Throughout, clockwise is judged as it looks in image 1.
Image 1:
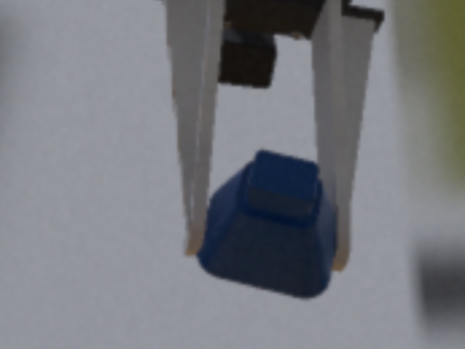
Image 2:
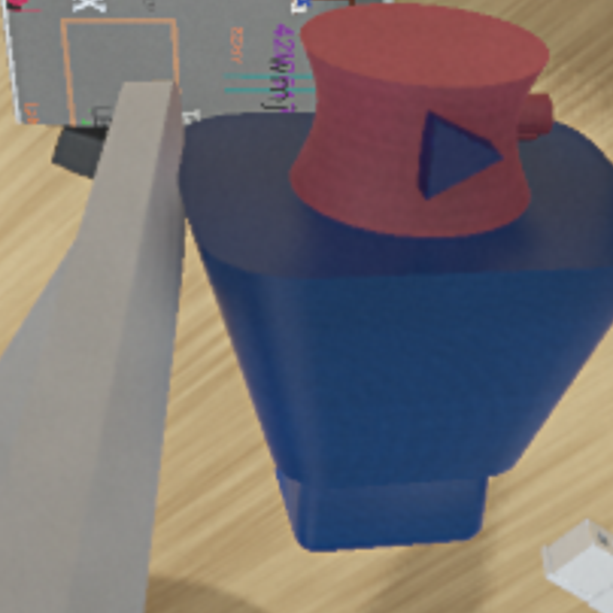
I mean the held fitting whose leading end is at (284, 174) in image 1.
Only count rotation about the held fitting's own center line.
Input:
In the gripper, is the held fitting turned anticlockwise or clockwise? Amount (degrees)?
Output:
clockwise, 11°

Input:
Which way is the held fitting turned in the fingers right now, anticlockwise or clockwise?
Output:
clockwise
